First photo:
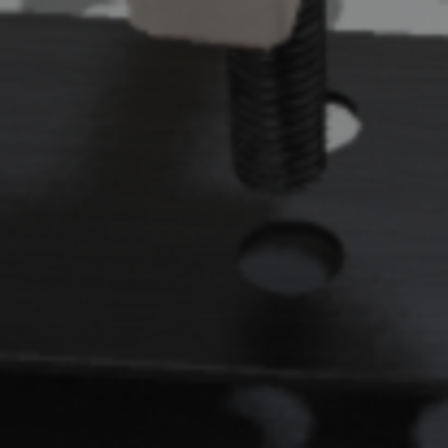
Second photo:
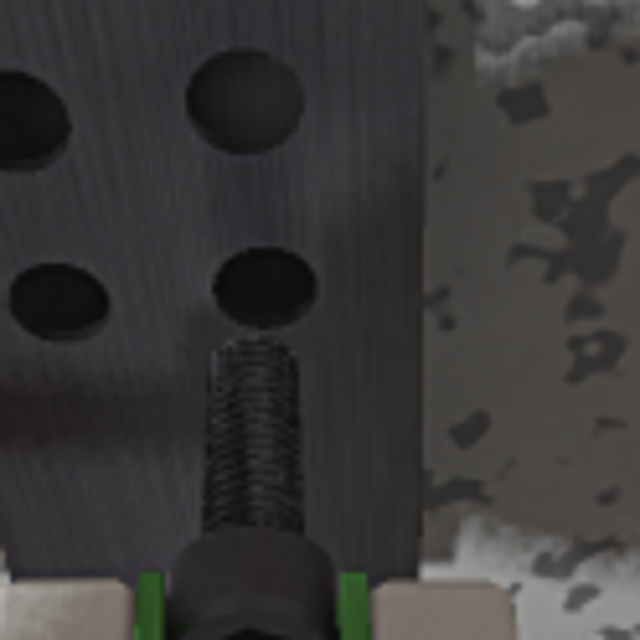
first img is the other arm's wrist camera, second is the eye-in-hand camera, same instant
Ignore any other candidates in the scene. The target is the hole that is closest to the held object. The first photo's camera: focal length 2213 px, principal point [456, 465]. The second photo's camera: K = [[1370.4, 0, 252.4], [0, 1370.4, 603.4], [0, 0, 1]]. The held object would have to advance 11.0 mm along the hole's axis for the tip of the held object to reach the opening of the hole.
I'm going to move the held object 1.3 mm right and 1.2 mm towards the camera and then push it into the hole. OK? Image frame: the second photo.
Yes. It's already straight, so go ahead.
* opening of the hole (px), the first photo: [291, 255]
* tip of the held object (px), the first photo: [279, 166]
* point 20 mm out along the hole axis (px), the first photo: [287, 106]
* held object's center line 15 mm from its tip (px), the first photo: [276, 48]
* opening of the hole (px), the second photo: [265, 289]
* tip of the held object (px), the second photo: [252, 367]
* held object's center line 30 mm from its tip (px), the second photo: [252, 595]
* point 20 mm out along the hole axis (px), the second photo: [266, 421]
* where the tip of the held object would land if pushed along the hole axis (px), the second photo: [252, 298]
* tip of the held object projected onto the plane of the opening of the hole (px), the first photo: [282, 245]
